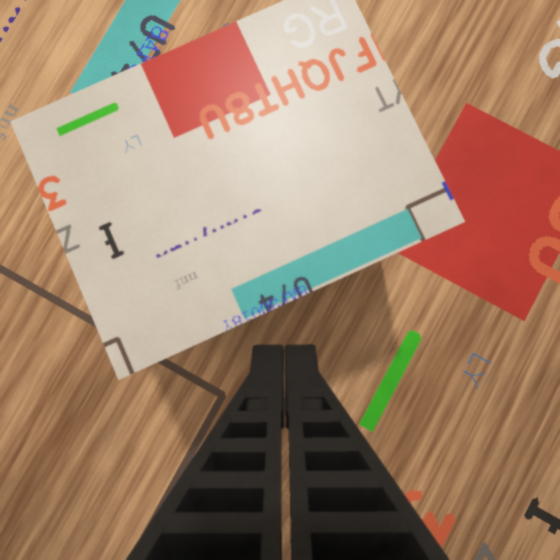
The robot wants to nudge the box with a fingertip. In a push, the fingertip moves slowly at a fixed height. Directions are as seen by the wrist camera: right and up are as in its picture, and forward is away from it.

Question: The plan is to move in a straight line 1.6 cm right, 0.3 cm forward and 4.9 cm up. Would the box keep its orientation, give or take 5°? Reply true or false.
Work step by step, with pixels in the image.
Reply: The push goes from (284, 353) to (338, 187).
In the image, it goes mostly up.
The center of mass is at (248, 209). Projected to the push's height, it's at (240, 186).
The push's line passes right of the center of mass.
Pushing up, right of the center of mass, turns it counterclockwise.
Answer: false

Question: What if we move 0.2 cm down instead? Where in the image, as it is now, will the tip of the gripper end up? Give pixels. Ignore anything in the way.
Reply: (284, 359)

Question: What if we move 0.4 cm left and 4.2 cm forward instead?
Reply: (272, 331)

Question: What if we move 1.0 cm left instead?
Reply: (251, 353)

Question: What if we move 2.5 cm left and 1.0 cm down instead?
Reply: (199, 386)
